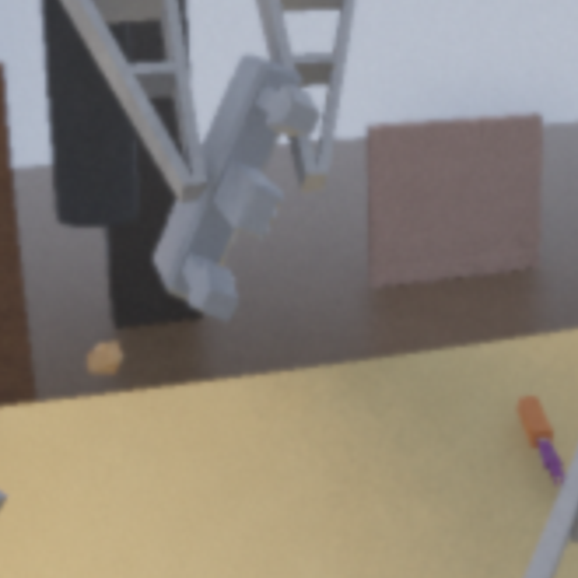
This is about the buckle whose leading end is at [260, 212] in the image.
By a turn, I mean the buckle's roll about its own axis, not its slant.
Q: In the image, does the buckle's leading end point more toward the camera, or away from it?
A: Toward
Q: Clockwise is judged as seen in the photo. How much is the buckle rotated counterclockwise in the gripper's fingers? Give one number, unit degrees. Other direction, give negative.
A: -27
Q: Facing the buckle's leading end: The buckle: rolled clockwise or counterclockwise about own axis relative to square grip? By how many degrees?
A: Clockwise, 27°
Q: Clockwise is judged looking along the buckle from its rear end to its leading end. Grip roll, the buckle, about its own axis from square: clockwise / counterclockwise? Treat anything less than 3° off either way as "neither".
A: Counterclockwise
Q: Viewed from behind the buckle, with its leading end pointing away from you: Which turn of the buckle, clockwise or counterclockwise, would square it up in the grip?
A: Clockwise
